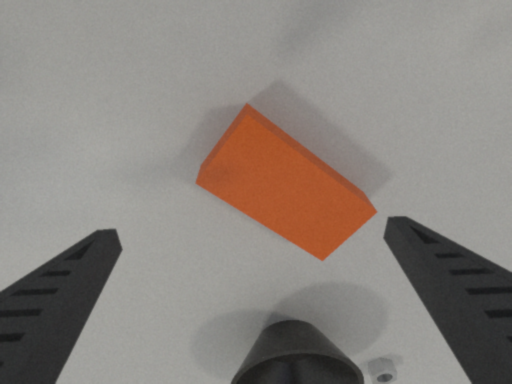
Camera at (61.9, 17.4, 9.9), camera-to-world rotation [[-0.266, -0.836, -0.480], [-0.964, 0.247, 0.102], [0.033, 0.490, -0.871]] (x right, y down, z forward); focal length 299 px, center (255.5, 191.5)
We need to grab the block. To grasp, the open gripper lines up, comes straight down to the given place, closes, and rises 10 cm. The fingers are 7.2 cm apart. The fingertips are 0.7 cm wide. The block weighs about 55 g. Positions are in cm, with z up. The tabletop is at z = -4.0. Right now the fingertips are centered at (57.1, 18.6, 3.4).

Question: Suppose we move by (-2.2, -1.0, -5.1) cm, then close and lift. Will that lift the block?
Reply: No.

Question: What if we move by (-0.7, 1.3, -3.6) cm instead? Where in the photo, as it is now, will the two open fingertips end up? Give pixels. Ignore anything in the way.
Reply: (130, 202) and (314, 194)

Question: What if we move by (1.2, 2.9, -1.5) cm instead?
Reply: (30, 198) and (266, 188)

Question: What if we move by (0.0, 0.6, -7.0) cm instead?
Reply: (161, 150) and (312, 144)

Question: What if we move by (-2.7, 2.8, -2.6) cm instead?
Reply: (112, 266) and (293, 258)
